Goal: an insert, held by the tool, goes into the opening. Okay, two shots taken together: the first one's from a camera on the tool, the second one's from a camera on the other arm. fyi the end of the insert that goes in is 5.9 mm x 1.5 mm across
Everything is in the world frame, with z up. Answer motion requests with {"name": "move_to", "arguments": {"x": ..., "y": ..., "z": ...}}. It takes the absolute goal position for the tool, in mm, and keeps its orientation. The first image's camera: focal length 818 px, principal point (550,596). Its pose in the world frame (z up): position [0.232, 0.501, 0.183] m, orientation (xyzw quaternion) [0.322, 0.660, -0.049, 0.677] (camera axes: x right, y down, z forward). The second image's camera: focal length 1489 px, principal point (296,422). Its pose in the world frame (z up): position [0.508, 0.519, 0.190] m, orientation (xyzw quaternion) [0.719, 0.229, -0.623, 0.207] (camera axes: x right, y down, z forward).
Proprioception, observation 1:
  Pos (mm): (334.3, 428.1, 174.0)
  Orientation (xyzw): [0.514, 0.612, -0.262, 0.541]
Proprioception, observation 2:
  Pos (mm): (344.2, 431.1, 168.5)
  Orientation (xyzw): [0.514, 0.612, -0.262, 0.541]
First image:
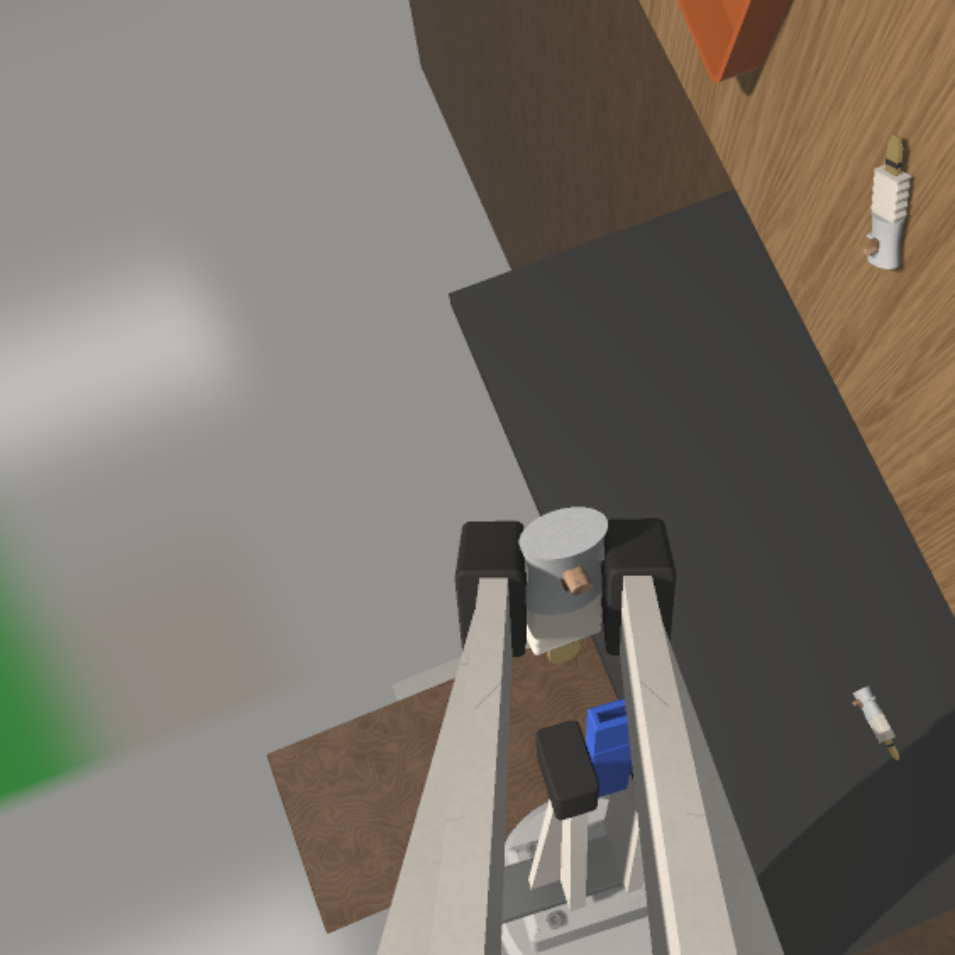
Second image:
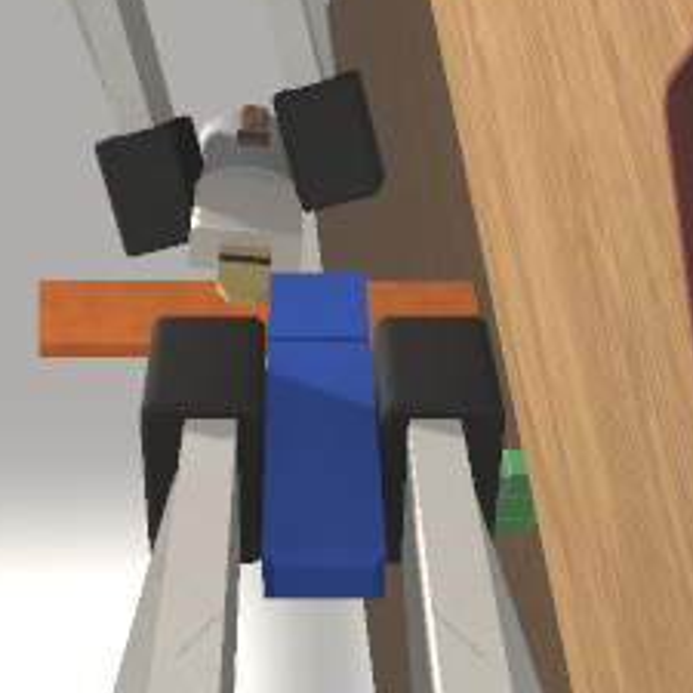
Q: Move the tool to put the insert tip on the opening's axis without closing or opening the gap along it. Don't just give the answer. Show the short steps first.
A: Now at (344.2, 431.1, 168.5)
Move by (0.9, 8.7, -7.3)
x: 344.2 + 0.9 = 345.1
y: 431.1 + 8.7 = 439.8
z: 168.5 - 7.3 = 161.2
Final answer: {"name": "move_to", "arguments": {"x": 345.1, "y": 439.8, "z": 161.2}}
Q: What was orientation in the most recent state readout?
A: [0.514, 0.612, -0.262, 0.541]
